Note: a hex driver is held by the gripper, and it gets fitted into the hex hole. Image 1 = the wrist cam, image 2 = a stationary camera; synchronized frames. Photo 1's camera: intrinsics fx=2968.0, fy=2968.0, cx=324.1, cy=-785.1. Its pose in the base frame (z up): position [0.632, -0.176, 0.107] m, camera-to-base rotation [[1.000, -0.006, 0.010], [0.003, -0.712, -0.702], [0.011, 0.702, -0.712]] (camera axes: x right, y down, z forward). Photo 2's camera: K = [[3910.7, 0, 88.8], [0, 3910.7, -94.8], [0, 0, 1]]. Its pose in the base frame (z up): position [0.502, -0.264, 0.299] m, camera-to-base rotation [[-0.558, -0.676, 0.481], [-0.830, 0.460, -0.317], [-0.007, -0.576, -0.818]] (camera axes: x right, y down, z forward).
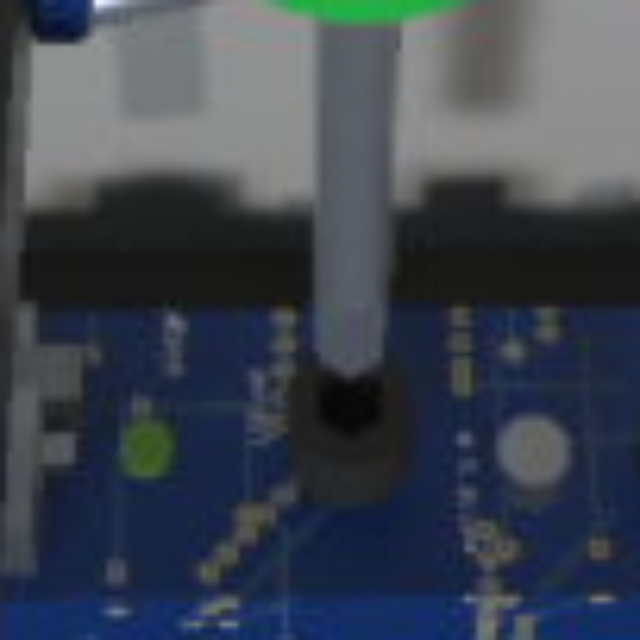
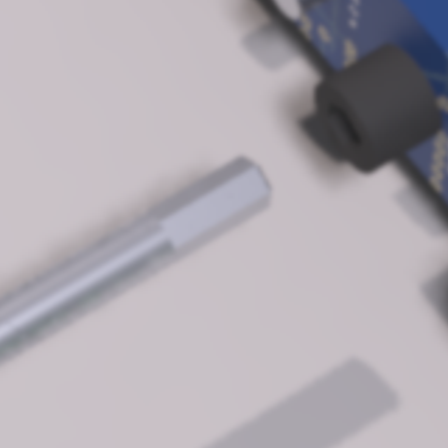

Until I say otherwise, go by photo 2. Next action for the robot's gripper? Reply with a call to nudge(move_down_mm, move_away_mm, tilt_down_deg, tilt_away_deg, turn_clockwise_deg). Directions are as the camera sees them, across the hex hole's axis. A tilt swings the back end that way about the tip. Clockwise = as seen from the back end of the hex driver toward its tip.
nudge(0.0, 0.0, 0, 0, 0)

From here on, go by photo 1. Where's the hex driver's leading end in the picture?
(350, 344)

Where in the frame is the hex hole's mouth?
(349, 401)

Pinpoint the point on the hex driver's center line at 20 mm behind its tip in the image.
(353, 200)

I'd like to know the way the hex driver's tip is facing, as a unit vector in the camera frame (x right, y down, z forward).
[0.00, 0.71, 0.70]

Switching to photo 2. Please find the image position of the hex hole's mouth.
(344, 128)

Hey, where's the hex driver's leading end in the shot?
(258, 179)

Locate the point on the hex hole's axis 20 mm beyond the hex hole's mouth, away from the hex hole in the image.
(147, 244)

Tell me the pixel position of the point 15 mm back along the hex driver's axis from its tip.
(109, 267)

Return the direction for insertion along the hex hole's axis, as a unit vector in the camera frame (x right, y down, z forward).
[0.83, -0.46, 0.32]

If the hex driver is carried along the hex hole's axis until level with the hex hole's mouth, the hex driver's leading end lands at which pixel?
(344, 128)

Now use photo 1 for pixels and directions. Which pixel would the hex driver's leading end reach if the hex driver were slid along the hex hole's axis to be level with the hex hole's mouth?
(349, 401)
